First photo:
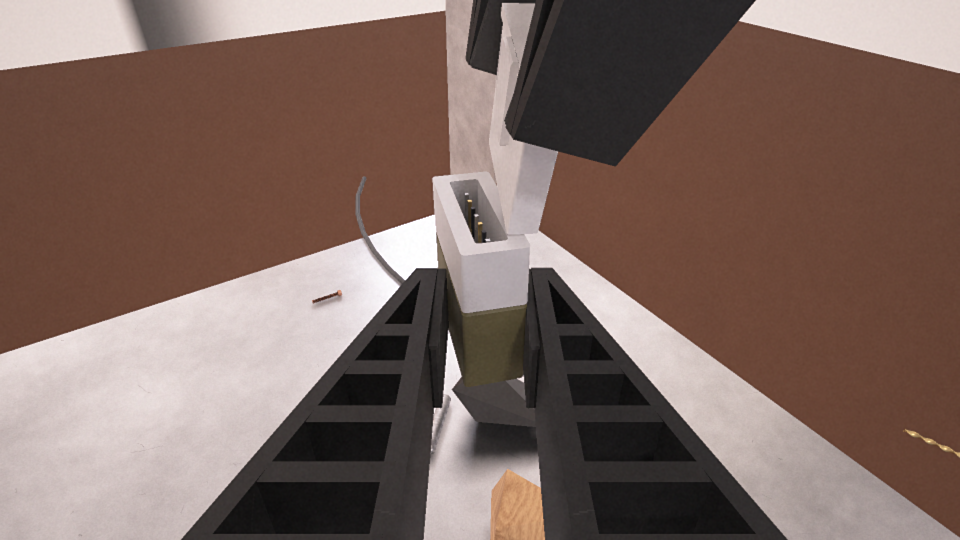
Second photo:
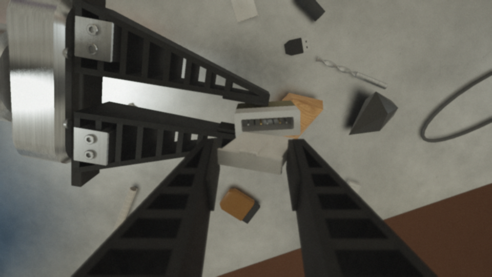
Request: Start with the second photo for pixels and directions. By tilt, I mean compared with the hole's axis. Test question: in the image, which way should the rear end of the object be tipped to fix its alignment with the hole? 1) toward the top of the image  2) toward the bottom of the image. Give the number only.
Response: 1

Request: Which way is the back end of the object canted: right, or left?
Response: It's canted left.

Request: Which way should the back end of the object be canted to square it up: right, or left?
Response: It should be canted right.

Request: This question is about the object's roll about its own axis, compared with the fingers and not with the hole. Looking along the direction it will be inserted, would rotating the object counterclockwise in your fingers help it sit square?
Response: Yes

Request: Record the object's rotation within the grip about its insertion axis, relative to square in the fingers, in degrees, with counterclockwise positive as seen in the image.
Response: -2°

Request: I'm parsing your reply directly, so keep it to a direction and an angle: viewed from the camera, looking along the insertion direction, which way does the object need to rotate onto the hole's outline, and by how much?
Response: counterclockwise 5°

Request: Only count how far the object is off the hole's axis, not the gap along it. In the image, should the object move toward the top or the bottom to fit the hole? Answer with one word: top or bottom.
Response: top

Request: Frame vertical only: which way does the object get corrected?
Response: Toward the top

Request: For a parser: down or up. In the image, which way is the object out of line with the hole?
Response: down
